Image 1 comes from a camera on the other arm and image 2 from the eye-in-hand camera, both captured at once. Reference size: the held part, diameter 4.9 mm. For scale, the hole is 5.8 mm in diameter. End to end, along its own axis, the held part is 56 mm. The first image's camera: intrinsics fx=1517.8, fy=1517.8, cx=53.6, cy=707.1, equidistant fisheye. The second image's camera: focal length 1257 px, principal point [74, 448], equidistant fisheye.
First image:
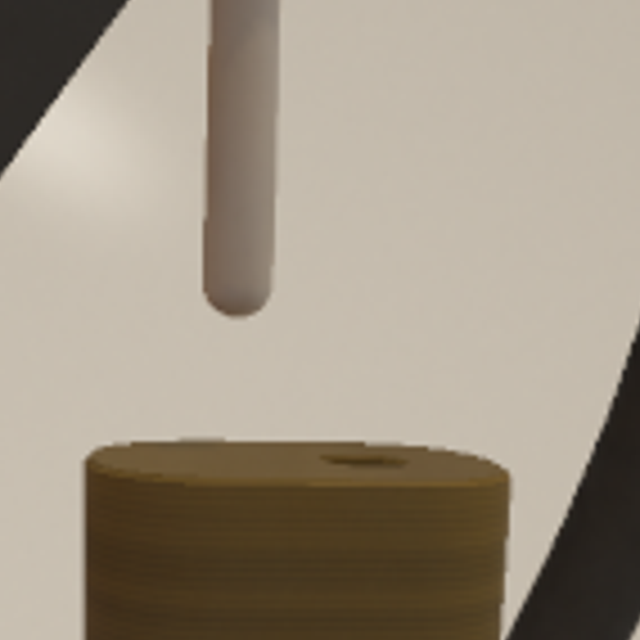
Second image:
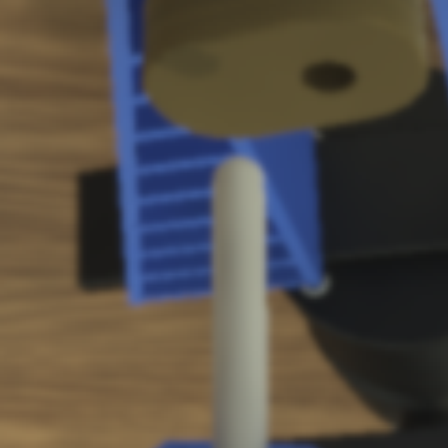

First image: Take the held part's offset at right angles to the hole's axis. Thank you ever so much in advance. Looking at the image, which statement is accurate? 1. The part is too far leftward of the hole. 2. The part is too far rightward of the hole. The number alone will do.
1
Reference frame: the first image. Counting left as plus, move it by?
-9.1 mm
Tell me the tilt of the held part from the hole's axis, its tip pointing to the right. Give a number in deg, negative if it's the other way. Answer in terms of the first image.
-1.1
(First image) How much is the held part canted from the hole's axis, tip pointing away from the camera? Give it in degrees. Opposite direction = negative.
-2.1
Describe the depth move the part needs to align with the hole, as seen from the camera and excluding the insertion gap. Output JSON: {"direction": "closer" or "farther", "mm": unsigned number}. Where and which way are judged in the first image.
{"direction": "closer", "mm": 1.2}
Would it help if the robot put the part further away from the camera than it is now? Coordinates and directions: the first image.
No
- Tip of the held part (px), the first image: [236, 317]
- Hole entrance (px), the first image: [363, 460]
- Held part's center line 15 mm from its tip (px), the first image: [242, 105]
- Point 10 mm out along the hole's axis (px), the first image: [367, 316]
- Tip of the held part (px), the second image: [238, 160]
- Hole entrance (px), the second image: [327, 79]
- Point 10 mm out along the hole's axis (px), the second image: [331, 164]
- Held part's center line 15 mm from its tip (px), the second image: [239, 297]
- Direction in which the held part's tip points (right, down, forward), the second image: [0.05, -0.95, 0.30]
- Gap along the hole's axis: 9.6 mm
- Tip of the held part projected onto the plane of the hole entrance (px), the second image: [238, 79]
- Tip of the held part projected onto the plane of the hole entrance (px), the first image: [233, 453]
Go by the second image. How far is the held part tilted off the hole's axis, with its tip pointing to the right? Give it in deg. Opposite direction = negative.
-0.8
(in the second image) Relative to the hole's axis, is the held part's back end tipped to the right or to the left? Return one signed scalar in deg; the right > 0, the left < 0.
0.8
